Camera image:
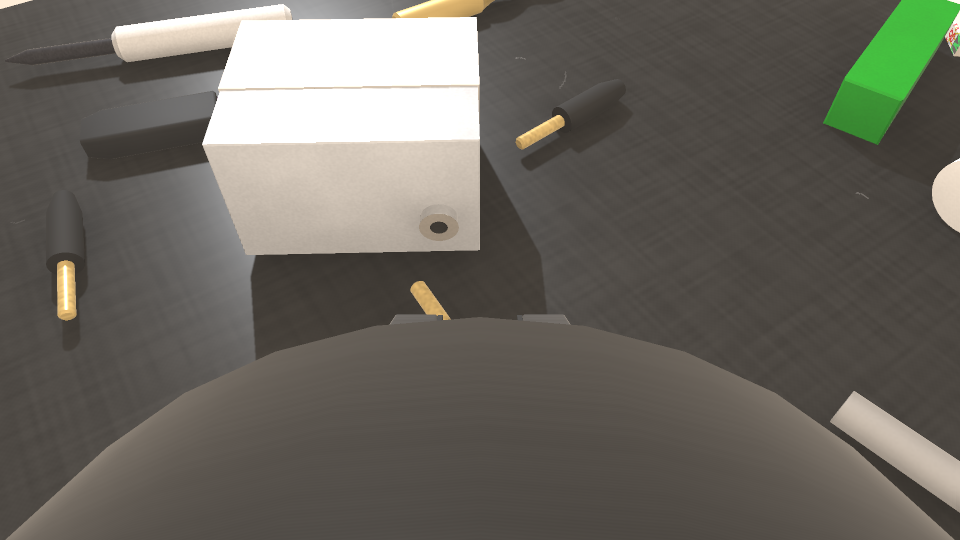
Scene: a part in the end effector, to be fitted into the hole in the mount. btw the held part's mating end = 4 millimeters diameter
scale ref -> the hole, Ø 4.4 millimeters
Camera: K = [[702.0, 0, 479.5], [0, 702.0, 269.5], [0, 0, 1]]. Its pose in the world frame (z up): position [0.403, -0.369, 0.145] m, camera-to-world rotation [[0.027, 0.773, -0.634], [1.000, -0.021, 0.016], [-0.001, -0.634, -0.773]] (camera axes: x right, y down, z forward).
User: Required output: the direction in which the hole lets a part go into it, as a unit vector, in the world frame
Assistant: [-1.00, 0.00, 0.00]
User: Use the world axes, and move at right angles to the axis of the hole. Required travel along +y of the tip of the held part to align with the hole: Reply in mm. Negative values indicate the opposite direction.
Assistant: 5.5
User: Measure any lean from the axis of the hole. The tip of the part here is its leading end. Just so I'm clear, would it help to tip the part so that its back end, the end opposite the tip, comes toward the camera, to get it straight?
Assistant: No
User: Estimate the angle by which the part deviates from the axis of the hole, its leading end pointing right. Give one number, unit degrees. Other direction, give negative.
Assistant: -29
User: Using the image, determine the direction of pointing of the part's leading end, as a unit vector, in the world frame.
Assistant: [-0.87, -0.49, -0.03]
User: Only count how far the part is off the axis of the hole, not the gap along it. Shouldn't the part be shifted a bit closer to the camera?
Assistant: Yes
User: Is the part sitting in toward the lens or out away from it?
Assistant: out
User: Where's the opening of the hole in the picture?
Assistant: (438,227)
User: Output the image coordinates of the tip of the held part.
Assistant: (416,285)
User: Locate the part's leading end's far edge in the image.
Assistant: (416,289)
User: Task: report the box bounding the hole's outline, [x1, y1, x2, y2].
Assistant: [430, 221, 447, 233]
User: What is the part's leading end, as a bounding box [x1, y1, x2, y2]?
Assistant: [411, 281, 421, 289]
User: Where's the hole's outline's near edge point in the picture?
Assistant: (439,221)
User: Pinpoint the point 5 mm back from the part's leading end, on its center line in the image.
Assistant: (426,299)
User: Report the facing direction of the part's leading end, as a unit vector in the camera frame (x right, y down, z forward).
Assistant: [-0.51, -0.65, 0.56]
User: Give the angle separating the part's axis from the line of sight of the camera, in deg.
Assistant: 54
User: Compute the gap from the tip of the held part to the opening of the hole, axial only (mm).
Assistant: 13.5
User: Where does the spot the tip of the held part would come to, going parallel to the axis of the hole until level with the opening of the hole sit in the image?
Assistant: (418,243)
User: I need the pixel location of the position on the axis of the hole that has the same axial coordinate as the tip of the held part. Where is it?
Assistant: (438,269)
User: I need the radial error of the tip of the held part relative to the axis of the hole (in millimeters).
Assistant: 8.1
